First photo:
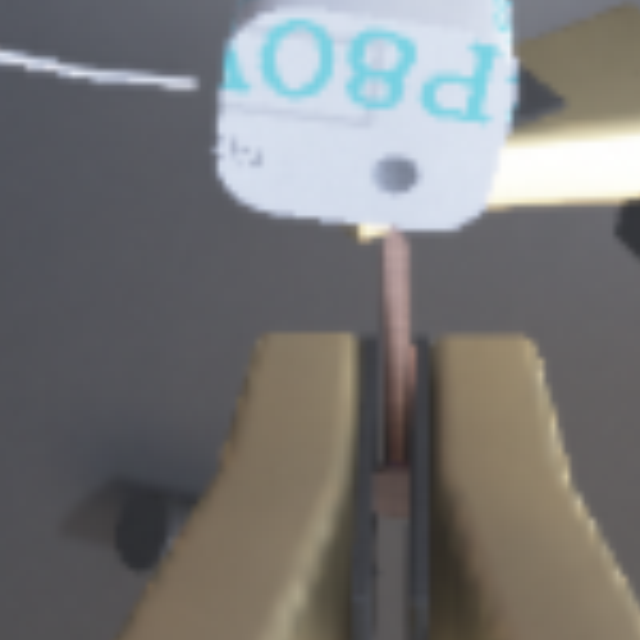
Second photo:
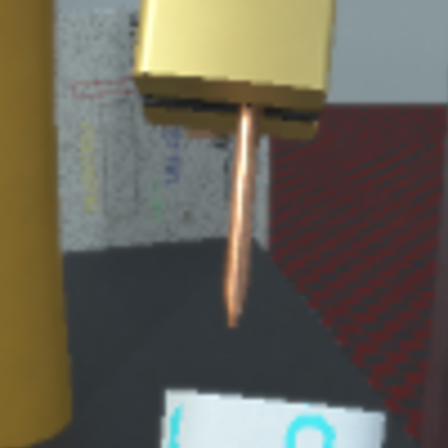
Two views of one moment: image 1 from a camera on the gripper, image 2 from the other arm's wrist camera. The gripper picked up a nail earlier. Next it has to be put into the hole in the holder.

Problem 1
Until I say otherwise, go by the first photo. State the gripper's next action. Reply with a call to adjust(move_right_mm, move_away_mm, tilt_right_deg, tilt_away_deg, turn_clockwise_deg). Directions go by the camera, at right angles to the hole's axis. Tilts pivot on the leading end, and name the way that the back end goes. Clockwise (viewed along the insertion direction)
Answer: adjust(-0.1, -0.5, -1, -1, 0)
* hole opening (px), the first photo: (395, 175)
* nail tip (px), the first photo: (395, 225)
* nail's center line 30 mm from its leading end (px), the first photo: (397, 425)
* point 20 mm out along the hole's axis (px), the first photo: (393, 288)
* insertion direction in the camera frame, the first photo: [0.04, -0.75, 0.66]
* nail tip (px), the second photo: (232, 327)
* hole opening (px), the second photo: (230, 397)
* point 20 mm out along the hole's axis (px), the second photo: (246, 236)
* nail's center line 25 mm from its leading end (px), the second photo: (248, 129)
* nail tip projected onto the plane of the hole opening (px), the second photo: (225, 396)
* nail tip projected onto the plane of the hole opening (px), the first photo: (395, 179)
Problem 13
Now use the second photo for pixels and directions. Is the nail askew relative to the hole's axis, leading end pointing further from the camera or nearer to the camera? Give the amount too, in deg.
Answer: further, 1 degree
